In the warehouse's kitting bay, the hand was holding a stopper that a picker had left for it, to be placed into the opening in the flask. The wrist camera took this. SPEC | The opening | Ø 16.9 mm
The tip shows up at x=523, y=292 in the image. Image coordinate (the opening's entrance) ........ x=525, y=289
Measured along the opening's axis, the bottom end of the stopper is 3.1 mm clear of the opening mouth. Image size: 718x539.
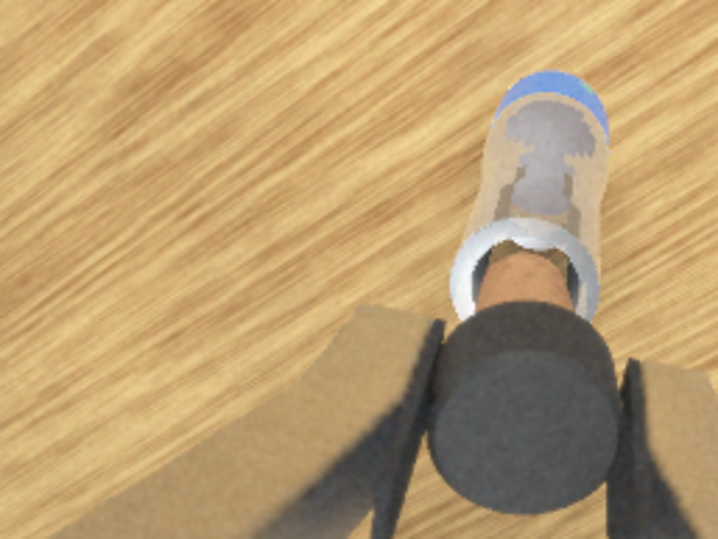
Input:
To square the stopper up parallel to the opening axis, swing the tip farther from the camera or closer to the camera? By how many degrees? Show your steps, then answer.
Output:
If it were straight, the stopper would be seen about 24° from end-on
It's seen about 25° from end-on
Its rear end leans 25 - 24 = 1° farther from the camera, so its tip points closer to the camera
Final answer: 1° farther

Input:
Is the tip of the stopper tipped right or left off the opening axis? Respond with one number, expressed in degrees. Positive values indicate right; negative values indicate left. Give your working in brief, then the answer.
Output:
Tip at x=523, y=292
30 mm back along its center line: x=525, y=397
If it were straight, that would be at x=507, y=391
The difference has a component of 19.6 px right
At about 8.18 px/mm, that's 19.6 / 8.18 = 2.4 mm
Its rear end leans asin(2.4 / 30) = 5° that way, so its tip points left
Final answer: -5
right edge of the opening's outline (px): x=579, y=298
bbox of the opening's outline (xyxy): [470, 237, 579, 338]
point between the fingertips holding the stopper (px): x=529, y=381
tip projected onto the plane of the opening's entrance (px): x=525, y=284
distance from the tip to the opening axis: 0.8 mm
